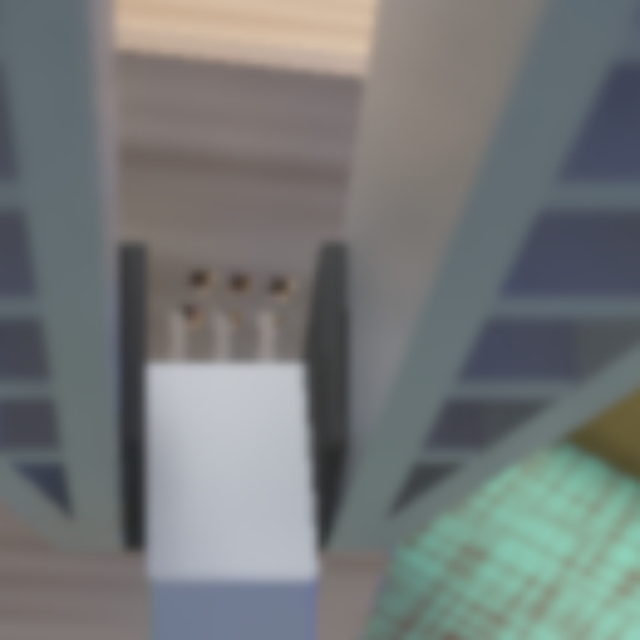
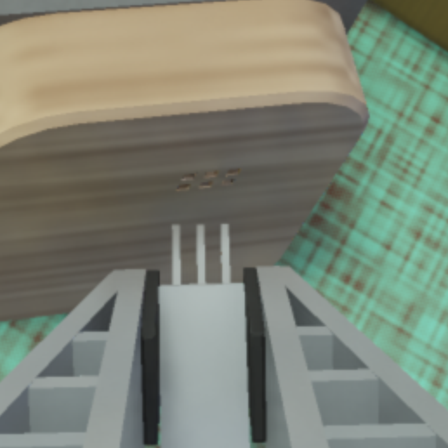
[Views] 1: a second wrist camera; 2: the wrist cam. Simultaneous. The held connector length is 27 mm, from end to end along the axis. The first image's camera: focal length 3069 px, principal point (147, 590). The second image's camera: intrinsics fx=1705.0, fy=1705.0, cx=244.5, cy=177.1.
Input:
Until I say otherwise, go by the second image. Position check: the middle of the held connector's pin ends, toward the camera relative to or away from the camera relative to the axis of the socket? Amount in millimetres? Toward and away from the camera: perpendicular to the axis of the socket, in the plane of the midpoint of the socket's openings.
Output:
Toward, 2.7 mm

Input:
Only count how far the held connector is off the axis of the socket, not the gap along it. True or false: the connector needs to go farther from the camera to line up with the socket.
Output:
True

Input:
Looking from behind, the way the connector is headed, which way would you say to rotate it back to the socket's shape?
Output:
Clockwise.

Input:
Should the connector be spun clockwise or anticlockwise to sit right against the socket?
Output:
clockwise

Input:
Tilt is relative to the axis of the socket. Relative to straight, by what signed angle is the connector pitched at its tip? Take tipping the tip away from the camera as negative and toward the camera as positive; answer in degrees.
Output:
-4.5°

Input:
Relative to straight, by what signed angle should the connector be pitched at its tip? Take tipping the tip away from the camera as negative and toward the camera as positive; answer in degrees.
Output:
+4.5°

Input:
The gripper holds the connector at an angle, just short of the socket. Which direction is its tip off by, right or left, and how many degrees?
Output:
Right, 11.1 degrees

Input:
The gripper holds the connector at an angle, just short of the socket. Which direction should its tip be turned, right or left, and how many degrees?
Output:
Left, 11.1 degrees
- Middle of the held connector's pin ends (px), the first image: (221, 337)
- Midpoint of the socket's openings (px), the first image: (235, 302)
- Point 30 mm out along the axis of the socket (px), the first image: (359, 624)
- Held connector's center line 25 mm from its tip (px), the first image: (230, 599)
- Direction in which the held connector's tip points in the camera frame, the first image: [0.00, -0.61, 0.80]
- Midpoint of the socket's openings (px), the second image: (208, 179)
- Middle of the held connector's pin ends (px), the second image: (200, 231)
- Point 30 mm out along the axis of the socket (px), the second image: (274, 444)
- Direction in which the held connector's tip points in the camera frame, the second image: [-0.03, -0.89, 0.46]
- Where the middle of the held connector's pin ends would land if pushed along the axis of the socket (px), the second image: (186, 174)
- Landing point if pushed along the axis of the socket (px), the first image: (196, 272)
